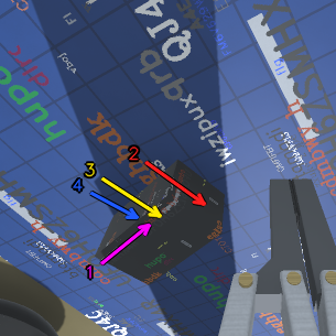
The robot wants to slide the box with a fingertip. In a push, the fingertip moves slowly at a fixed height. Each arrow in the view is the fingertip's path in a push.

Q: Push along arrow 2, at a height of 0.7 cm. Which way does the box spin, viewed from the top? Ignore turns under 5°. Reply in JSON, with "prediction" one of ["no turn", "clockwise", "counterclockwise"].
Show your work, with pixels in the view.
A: The push goes from [146, 162] to [203, 203].
In the view, it goes mostly right.
The center of mass is at [162, 223]. Projected to the push's height, it's at [166, 211].
The push's line passes above the center of mass.
Pushing right, above the center of mass, turns it clockwise.
Answer: {"prediction": "clockwise"}
